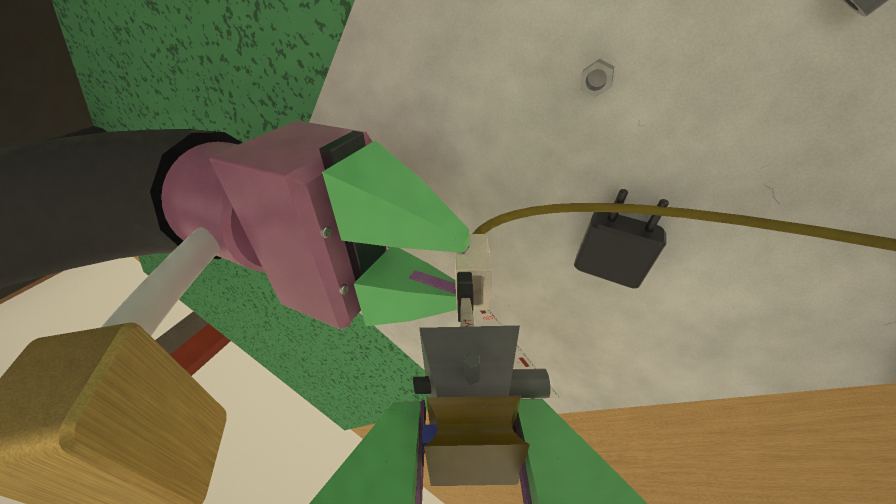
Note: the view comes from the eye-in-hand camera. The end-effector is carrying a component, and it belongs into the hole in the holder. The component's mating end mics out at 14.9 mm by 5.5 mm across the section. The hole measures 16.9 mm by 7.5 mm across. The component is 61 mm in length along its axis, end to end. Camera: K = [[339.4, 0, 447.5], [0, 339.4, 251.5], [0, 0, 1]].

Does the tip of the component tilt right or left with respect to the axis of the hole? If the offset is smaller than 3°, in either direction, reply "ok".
ok
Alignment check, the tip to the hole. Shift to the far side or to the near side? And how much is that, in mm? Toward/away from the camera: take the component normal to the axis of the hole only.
7.9 mm to the far side
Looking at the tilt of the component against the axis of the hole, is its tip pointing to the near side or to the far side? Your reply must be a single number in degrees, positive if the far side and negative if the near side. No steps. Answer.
0
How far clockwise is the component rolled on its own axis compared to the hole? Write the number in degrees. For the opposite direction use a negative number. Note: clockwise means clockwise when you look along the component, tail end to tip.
0
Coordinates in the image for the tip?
(464, 285)
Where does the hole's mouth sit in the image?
(473, 291)
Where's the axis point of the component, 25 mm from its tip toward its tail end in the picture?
(467, 340)
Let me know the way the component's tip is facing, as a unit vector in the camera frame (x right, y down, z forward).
[-0.01, -0.63, 0.78]
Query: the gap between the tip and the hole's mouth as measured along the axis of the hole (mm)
4.2
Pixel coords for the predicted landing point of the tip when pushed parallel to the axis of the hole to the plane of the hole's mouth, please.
(463, 278)
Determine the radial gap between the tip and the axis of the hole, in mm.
8.6
